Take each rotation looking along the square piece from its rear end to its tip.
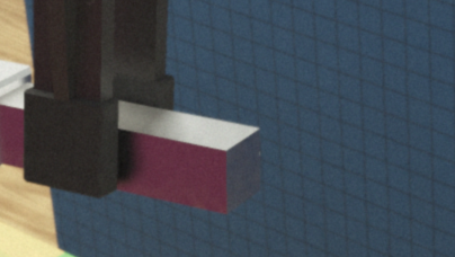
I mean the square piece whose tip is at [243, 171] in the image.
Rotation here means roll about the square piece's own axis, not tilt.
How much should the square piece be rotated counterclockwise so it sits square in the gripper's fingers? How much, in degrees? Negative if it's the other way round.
+5
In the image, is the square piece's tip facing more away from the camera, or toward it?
Toward
